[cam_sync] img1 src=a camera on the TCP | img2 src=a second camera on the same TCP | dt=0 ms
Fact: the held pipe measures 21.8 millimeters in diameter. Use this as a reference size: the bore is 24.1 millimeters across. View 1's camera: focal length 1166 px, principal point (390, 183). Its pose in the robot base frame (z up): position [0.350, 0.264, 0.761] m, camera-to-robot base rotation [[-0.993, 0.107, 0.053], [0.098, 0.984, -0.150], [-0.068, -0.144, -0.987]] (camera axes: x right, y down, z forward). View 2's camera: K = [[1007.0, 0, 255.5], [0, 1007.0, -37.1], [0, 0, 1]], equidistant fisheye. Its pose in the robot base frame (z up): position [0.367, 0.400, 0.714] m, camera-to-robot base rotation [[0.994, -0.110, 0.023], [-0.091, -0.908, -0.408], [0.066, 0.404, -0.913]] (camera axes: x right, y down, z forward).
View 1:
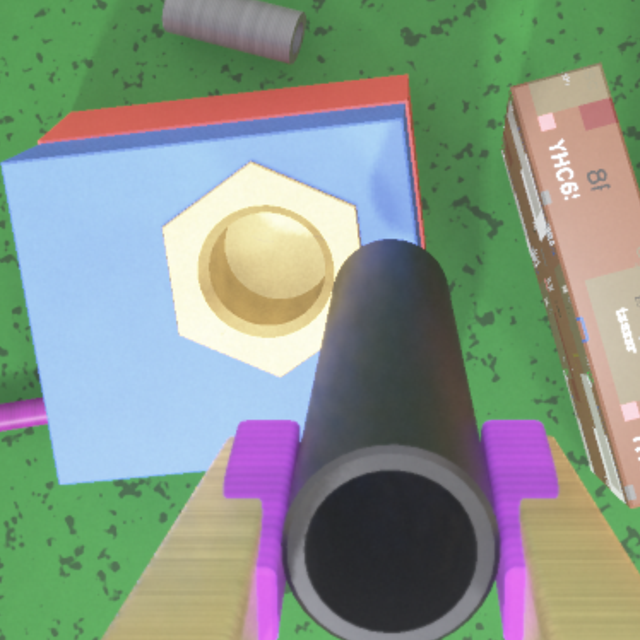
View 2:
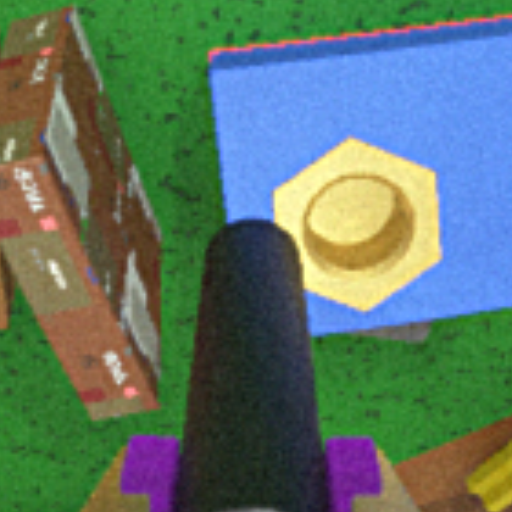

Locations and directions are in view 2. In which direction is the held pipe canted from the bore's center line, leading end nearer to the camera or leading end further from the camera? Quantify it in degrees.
Nearer, 2°
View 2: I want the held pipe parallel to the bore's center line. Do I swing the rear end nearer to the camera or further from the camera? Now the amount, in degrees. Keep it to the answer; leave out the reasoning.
Nearer, 2°
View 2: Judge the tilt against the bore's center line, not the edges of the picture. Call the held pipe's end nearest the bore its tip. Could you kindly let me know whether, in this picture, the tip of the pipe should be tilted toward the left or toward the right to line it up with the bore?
The tip should be tilted toward the left.
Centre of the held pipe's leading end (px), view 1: (390, 295)
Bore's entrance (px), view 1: (265, 272)
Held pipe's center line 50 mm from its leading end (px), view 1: (390, 380)
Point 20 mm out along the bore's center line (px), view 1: (251, 300)
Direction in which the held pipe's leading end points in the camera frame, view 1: [0.00, -0.15, 0.99]
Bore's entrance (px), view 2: (358, 227)
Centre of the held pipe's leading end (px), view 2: (252, 262)
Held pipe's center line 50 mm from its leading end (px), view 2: (252, 375)
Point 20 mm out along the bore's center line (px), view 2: (370, 257)
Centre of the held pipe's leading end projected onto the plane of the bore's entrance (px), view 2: (250, 232)
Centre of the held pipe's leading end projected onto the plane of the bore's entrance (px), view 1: (393, 268)
